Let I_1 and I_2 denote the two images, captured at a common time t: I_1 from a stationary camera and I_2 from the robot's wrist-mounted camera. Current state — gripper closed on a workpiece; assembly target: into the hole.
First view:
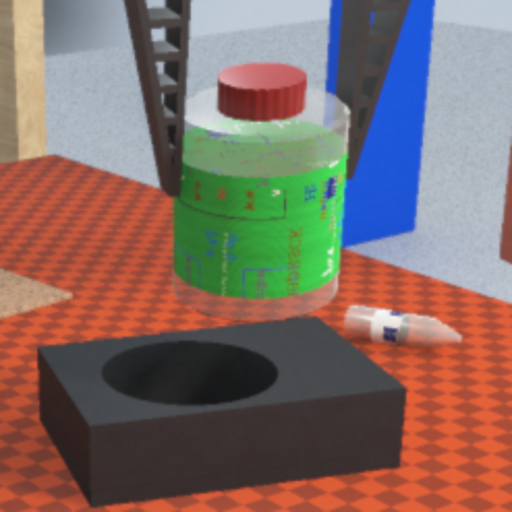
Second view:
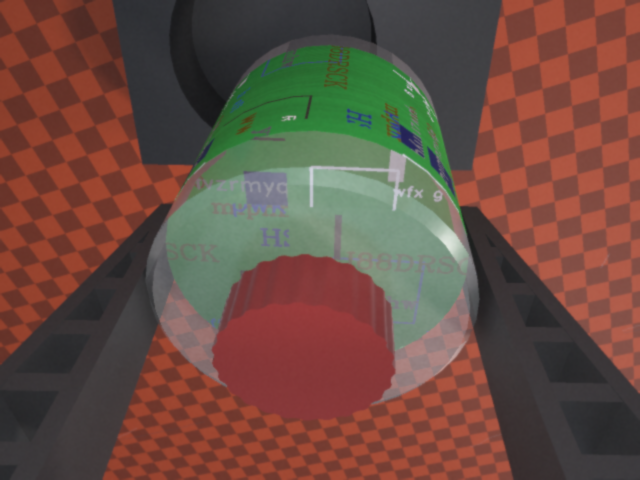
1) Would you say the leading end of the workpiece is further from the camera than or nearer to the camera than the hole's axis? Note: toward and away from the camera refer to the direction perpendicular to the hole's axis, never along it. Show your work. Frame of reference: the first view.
The first view: leading end at (254, 288), hole at (189, 371)
The second view: leading end at (330, 141), hole at (273, 55)
Let g be the gap along the axis, d the offset away from the first view's camera, and s the offset to the right in the first view
s ≈ 25.6 mm
In the first view it looks 33.5 mm out along the axis: 0.93 g + 0.37 d - 0.01 s = 33.5
In the second view it looks 14.3 mm out along the axis: 0.23 g - 0.96 d - 0.13 s = 14.3
Solving: g = 39.8 mm, d = -8.8 mm
=> nearer
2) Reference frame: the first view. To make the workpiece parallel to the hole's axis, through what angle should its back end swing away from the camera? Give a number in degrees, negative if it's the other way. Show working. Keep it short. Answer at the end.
If it were straight, the workpiece would be seen about 72° from end-on
It's seen about 65° from end-on
Its back end leans 72 - 65 = 7° nearer to the camera, so its leading end points further from the camera
=> 7
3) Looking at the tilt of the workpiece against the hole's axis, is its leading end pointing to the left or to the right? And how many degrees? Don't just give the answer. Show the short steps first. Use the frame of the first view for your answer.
Leading end at (254, 288)
50 mm back along its center line: (258, 169)
If it were straight, that would be at (259, 164)
The difference has a component of 0.6 px to the left
At about 2.64 px/mm, that's 0.6 / 2.64 = 0.2 mm
Its back end leans asin(0.2 / 50) = 0° that way
=> 0 degrees
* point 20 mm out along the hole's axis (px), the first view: (190, 326)
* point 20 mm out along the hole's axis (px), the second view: (267, 68)
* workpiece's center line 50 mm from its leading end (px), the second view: (318, 241)
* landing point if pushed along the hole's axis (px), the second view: (330, 103)
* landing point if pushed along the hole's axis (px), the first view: (250, 380)
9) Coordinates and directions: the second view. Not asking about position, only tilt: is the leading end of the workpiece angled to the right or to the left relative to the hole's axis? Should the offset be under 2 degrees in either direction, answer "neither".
right
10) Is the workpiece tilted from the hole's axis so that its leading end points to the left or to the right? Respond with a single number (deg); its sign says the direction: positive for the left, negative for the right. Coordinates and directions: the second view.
-3
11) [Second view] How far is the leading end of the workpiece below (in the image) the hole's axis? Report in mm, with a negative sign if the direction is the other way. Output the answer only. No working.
17.4
